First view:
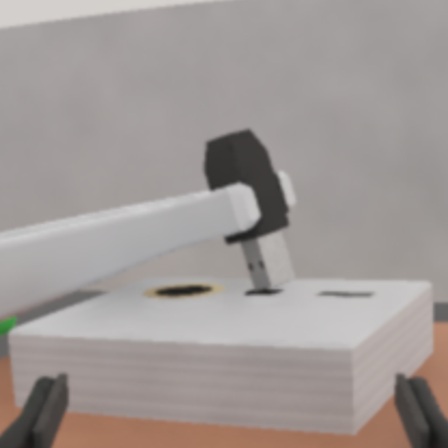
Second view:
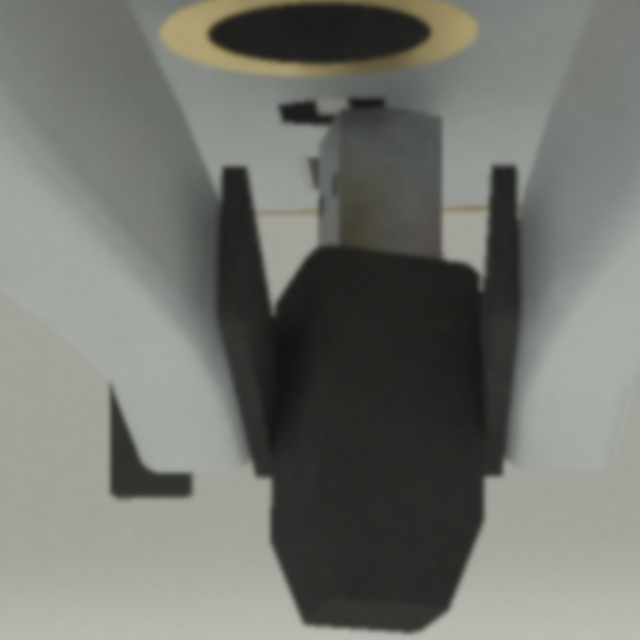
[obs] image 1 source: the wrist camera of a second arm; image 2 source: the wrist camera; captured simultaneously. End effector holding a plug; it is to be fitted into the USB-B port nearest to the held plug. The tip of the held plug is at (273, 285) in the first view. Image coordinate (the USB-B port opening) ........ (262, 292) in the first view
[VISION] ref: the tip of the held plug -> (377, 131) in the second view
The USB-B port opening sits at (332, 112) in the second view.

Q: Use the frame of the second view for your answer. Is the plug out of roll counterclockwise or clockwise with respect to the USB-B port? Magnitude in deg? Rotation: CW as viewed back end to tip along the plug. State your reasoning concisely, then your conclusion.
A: Across its tip, its midline runs from (329, 124) to (424, 138)
Matched to the USB-B port, that would run from (327, 131) to (427, 131)
So it's rolled about 18° clockwise
=> Clockwise, 18 degrees
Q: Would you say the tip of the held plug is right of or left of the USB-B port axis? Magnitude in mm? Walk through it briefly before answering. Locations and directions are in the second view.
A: Tip at (377, 131), USB-B port at (332, 112)
Gap along the axis ≈ 1.1 mm
Pushed straight in, it lands at (376, 117)
Its miss has a component of 44.4 px right
Scale that way ≈ 13.77 px/mm
Offset = 44.4 / 13.77 = 3.2 mm
=> Right, 3.2 mm
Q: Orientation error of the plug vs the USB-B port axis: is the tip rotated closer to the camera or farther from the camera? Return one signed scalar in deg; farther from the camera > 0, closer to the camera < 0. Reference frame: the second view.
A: 14
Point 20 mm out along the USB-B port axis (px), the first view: (257, 205)
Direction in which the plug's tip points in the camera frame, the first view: [0.29, 0.95, 0.09]
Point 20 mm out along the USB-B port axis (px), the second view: (338, 387)
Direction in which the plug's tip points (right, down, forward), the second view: [0.00, -0.93, 0.36]
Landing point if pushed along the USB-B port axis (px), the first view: (273, 290)
